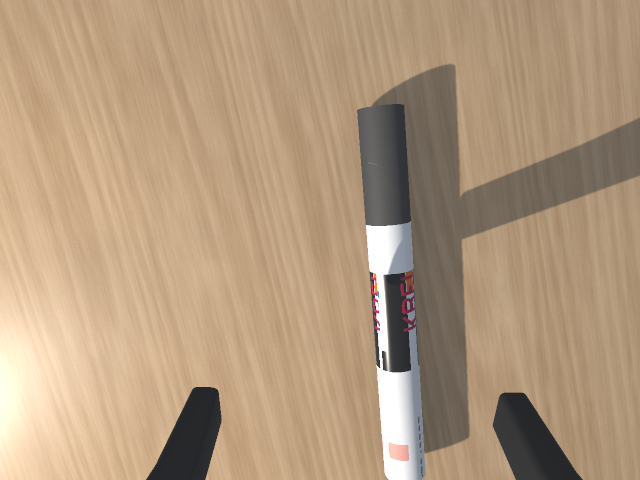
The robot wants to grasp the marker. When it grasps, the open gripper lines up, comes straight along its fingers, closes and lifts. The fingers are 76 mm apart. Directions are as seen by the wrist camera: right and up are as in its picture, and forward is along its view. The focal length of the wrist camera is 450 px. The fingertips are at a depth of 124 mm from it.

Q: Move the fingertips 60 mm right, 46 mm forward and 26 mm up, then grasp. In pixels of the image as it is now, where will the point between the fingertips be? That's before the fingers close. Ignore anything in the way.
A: [504, 295]

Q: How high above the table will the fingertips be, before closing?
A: 4 mm

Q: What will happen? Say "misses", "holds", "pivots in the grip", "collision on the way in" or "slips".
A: collision on the way in

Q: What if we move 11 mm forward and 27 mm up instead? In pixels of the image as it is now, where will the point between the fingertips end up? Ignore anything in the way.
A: [354, 305]

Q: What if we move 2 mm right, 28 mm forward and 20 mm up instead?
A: [357, 317]
